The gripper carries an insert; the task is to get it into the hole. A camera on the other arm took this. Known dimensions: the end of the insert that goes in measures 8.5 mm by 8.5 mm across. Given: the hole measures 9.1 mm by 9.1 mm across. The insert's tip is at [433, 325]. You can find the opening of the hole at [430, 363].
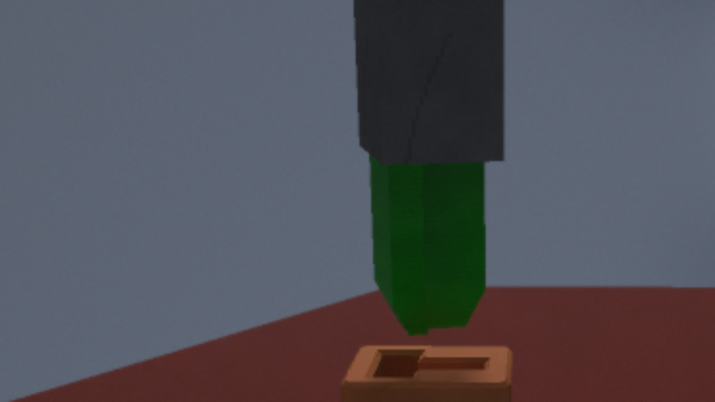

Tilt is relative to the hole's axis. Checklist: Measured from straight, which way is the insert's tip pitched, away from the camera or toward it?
The tip is pitched 3.2° away from the camera.
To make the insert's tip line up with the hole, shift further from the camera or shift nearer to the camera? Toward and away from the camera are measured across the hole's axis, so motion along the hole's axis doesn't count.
Nearer
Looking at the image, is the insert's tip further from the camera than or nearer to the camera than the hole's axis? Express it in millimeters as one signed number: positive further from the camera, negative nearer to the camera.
2.2
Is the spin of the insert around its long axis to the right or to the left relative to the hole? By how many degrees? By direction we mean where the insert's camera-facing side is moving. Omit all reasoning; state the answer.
Right, 16.1°
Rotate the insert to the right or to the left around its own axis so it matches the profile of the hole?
Left
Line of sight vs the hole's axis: 76.5°
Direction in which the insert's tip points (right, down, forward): [-0.01, 0.92, 0.38]
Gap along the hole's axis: 2.7 mm
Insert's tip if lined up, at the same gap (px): [429, 331]
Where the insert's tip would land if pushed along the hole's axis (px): [434, 357]
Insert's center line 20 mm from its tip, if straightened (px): [428, 81]
